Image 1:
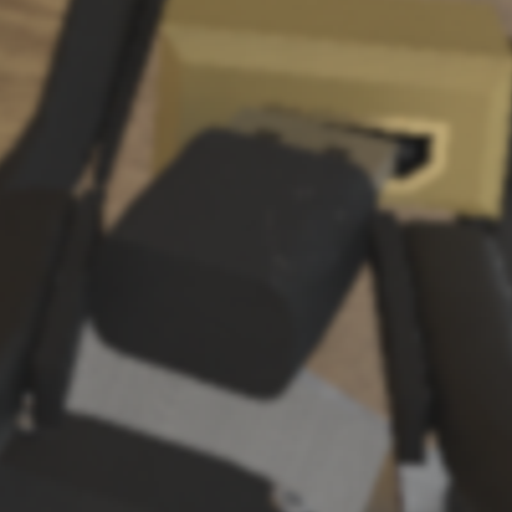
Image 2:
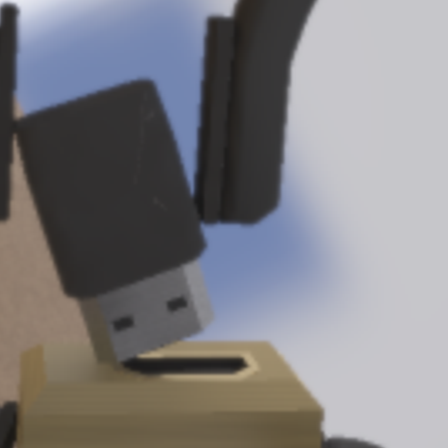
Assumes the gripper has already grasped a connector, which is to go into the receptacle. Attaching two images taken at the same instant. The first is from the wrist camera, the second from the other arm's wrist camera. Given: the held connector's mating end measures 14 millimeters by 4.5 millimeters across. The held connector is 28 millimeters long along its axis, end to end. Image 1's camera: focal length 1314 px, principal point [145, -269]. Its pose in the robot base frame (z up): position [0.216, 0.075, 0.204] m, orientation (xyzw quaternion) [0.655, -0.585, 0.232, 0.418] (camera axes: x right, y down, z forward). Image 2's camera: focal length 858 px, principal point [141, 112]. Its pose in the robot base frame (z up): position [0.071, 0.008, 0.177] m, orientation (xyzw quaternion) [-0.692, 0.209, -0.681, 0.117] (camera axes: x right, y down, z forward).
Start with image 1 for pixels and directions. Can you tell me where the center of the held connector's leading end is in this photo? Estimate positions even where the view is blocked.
[317, 146]
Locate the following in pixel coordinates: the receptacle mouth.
[351, 150]
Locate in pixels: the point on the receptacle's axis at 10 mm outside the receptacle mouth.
[358, 208]
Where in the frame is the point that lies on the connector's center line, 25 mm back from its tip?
[205, 294]
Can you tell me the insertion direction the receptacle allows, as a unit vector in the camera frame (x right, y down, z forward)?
[0.10, -0.17, 0.98]
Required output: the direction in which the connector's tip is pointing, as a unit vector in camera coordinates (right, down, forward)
[0.43, -0.14, 0.89]
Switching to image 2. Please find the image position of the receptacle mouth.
[186, 366]
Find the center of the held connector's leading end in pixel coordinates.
[157, 340]
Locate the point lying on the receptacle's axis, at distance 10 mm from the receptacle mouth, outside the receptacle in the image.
[192, 279]
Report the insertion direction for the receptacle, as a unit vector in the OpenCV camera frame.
[-0.06, 0.99, 0.13]
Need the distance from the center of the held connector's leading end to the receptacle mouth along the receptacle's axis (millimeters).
2.4 mm
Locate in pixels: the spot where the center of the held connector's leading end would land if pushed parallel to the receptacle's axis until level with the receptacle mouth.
[155, 361]
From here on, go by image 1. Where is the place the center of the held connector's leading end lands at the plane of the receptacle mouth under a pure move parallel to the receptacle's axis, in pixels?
[316, 133]
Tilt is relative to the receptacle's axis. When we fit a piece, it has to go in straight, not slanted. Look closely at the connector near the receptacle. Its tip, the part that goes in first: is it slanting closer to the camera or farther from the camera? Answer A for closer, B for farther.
B
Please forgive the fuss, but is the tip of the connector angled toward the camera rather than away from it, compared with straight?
No
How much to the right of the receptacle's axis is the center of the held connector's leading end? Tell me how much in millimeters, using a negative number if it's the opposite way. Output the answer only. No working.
-3.0
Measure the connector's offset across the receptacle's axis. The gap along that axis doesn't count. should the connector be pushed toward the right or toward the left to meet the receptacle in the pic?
toward the right
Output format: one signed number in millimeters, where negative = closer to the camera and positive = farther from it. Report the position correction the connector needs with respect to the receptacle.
1.8
